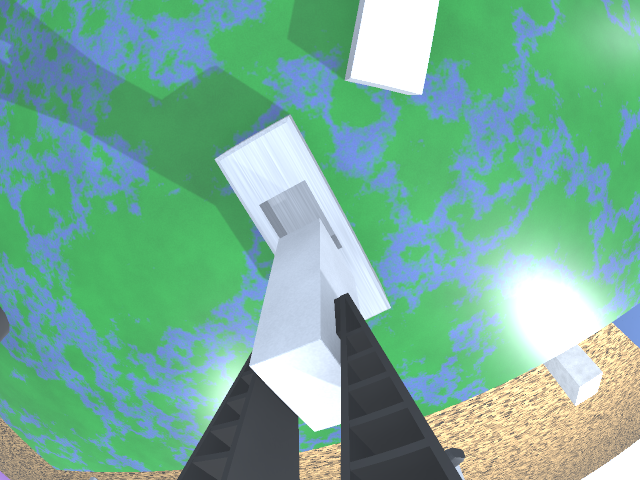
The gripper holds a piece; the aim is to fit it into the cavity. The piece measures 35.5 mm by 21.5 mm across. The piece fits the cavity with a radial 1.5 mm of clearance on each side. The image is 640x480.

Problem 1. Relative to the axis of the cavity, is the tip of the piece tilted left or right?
Right

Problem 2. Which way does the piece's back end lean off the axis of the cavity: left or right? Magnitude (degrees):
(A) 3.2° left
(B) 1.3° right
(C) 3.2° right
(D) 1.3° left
A

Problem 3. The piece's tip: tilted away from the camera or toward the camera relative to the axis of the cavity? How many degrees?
Toward, 2.0°

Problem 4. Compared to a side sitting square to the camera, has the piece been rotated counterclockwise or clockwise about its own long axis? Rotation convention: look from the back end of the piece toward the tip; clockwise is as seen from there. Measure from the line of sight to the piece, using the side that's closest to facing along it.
Counterclockwise

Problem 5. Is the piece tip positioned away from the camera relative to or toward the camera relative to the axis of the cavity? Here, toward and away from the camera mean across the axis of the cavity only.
Away

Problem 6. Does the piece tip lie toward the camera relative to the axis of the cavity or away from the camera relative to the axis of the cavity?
Away
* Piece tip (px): (317, 258)
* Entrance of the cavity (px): (301, 226)
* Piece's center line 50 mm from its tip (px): (317, 326)
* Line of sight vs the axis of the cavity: 20.5°
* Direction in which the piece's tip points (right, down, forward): [0.00, -0.42, 0.91]
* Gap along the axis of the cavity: 0.79 cm
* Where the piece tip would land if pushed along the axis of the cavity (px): (316, 251)
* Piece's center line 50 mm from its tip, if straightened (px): (325, 321)
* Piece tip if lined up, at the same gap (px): (301, 232)
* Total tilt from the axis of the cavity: 3.7°
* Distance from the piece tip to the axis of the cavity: 1.53 cm
